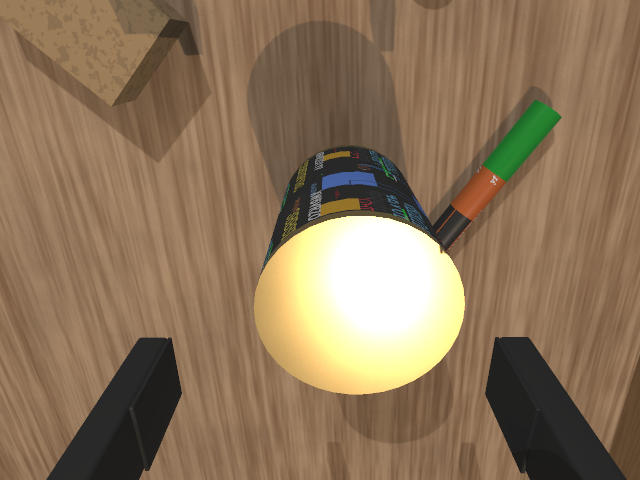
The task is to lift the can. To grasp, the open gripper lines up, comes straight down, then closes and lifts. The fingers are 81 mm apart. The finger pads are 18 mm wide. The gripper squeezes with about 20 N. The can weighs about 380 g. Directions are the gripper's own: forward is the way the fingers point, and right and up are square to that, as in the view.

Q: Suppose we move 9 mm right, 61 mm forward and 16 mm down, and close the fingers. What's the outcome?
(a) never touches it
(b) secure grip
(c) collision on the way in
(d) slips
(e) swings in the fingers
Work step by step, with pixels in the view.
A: Open fingertips: (253, 297) and (454, 296)
Their height above the table: 89 mm
Way in: clear.
The fingers overlap it by 21 mm from their tips.
Width at the pads: 73 mm
Once gripped, the pads press on it head-on.
Weight: about 380 g
Center of mass: (351, 247), 6 mm horizontally from the middle of where it's gripped
The pads can hold that.
Answer: b

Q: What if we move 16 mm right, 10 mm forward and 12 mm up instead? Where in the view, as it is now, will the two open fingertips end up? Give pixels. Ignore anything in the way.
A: (242, 305) and (544, 304)
